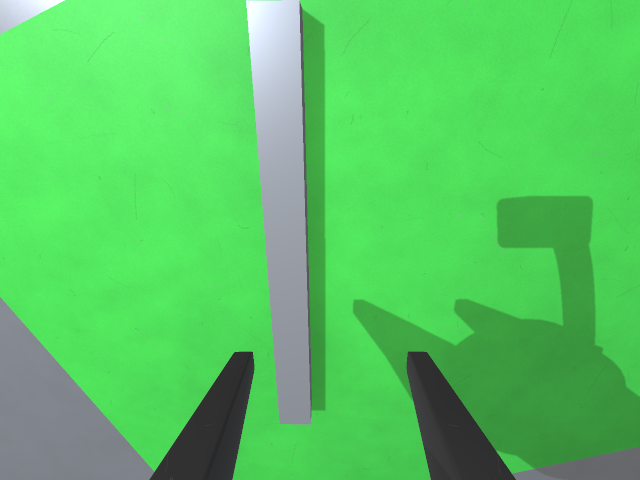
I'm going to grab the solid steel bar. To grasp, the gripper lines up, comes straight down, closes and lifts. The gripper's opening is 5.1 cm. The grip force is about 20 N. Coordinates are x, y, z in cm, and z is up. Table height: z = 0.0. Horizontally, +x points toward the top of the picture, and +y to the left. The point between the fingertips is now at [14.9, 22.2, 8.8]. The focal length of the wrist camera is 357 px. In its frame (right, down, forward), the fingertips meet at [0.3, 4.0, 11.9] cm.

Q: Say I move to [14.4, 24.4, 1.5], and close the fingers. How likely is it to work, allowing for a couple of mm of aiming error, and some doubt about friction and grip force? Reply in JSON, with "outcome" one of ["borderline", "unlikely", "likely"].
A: {"outcome": "likely"}

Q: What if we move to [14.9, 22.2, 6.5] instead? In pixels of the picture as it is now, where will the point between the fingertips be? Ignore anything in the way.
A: [329, 317]

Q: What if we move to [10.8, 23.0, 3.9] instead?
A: [311, 353]

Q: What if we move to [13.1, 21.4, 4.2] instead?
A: [345, 320]

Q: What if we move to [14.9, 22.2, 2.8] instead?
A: [329, 271]

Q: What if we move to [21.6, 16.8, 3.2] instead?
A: [466, 130]

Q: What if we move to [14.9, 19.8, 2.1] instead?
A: [375, 264]

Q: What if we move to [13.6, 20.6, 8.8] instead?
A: [375, 390]
